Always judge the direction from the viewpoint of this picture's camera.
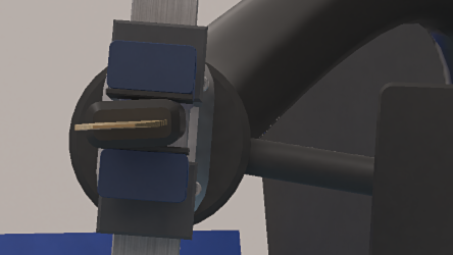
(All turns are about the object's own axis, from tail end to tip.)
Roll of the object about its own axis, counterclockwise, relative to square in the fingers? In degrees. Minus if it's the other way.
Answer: 6.6
